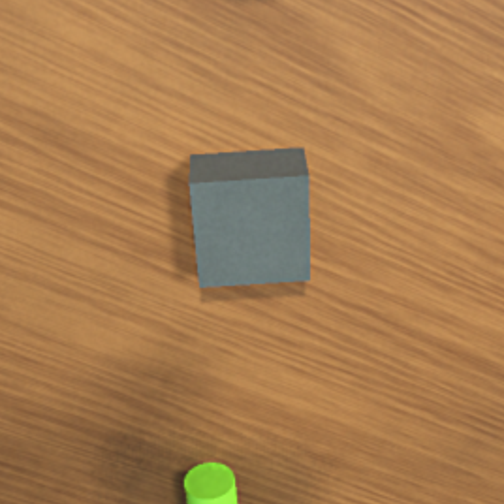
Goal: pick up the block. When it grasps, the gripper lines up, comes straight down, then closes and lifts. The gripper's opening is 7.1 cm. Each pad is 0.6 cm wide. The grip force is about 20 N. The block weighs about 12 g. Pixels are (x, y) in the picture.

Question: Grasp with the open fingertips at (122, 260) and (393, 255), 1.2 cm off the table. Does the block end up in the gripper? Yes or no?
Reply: Yes
